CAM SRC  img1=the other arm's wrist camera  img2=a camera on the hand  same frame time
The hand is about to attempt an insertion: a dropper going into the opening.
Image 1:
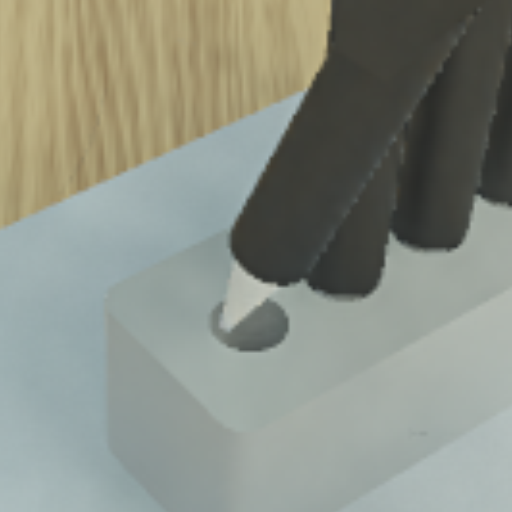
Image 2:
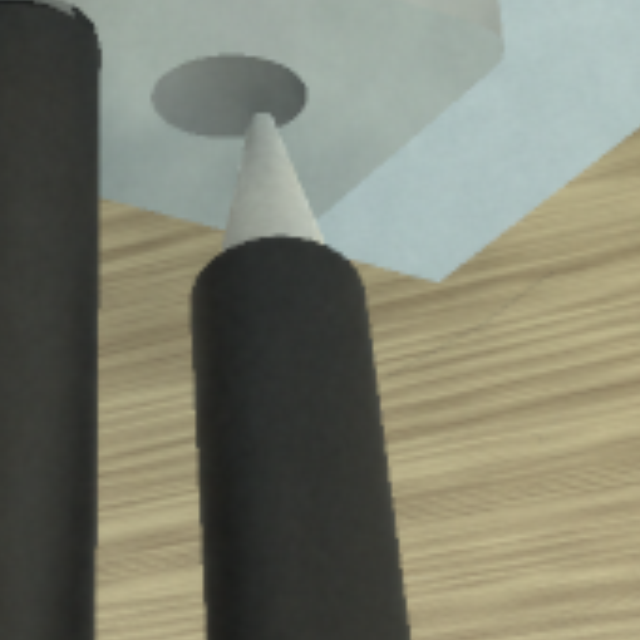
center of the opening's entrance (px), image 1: [249, 322]
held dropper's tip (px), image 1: [225, 325]
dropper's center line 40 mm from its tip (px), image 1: [350, 116]
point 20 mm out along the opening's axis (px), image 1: [259, 202]
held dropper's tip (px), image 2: [261, 121]
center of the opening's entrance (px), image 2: [229, 97]
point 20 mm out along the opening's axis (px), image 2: [237, 387]
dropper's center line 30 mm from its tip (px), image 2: [293, 479]
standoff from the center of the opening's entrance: 0.4 mm
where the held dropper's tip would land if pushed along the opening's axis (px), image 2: [261, 116]
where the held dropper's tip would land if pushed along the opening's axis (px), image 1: [225, 327]
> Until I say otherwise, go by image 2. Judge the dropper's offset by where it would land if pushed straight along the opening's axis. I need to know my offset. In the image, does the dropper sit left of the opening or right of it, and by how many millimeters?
Right of it, 2.0 mm
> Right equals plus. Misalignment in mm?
2.0 mm
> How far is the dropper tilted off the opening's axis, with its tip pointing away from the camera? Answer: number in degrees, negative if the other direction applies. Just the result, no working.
18
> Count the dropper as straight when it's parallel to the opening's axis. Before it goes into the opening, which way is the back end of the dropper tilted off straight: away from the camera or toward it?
The back end is tilted 18° toward the camera.
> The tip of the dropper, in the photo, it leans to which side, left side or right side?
left
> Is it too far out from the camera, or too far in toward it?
Too far out from the camera, 2.4 mm.
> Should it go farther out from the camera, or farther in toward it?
Farther in toward the camera, 2.4 mm.
